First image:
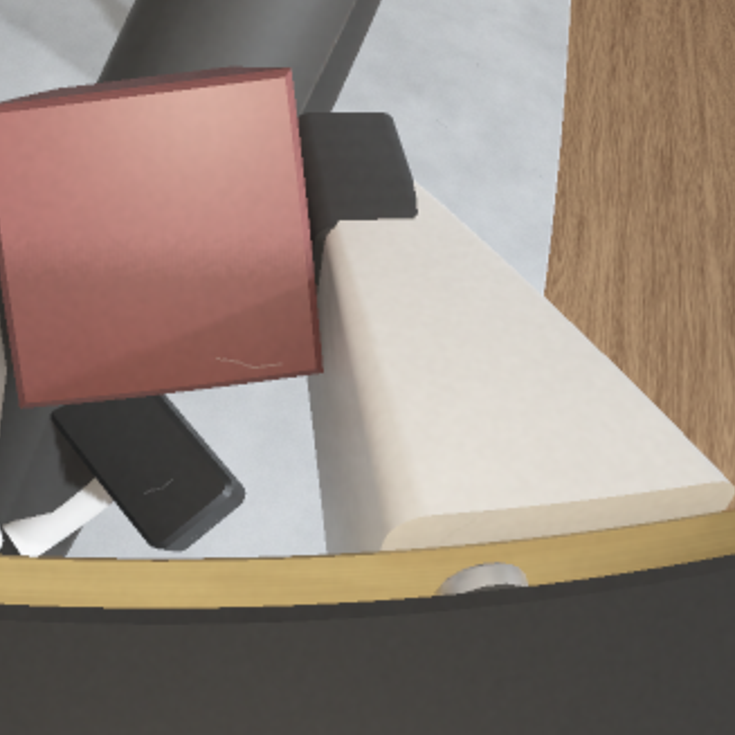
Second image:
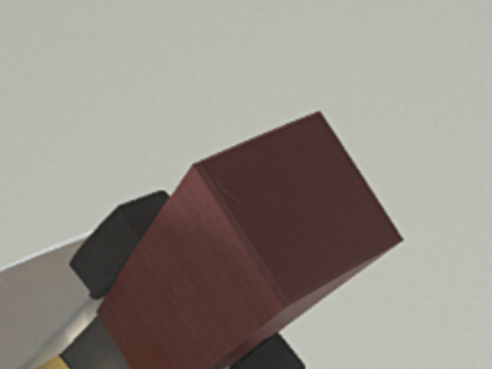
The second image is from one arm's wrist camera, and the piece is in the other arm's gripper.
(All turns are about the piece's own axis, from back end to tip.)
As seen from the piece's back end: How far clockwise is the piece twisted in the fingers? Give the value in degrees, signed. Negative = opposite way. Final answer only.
-7
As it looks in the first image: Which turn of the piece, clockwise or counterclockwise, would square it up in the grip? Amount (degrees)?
7 deg clockwise
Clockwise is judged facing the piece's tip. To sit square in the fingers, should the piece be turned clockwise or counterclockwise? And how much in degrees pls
7 deg counterclockwise
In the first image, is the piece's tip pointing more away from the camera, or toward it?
Away
